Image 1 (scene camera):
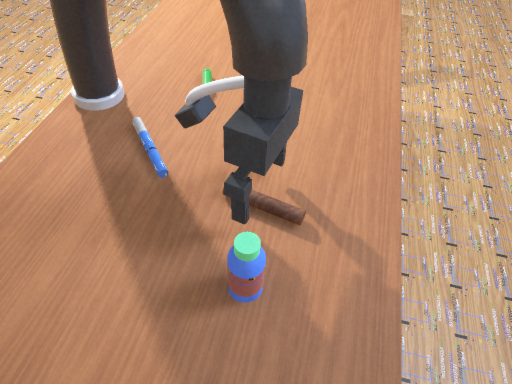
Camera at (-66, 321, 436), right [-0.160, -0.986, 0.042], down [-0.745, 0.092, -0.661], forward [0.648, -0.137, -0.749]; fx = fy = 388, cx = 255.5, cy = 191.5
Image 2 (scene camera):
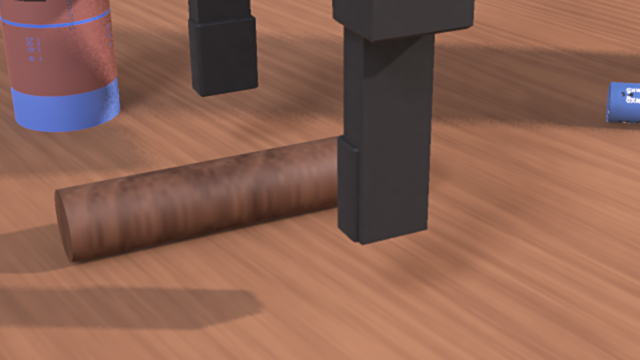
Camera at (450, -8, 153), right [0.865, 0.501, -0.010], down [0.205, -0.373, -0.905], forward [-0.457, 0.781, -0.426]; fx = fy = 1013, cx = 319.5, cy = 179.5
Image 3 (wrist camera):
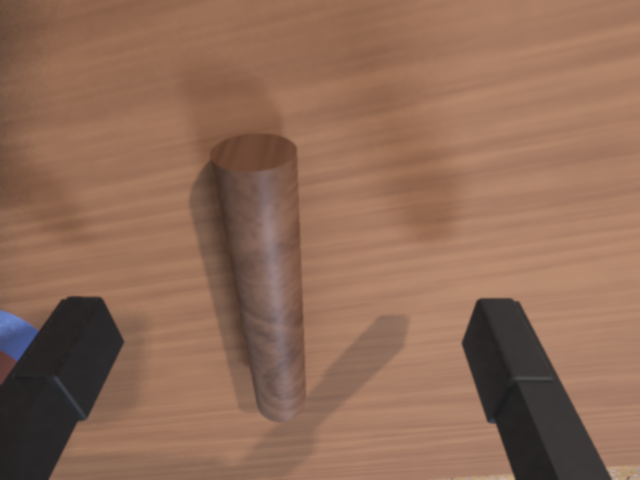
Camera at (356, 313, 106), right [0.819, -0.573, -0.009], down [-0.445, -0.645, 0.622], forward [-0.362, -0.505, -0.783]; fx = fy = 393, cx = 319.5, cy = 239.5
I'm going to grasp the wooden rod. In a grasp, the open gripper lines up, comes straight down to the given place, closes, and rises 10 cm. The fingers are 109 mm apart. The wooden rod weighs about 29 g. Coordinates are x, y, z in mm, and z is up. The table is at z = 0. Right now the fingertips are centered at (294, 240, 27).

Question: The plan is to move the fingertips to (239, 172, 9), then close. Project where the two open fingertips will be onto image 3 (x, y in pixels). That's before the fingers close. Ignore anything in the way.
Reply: (177, 409) and (402, 410)

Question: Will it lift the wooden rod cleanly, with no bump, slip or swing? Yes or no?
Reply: No
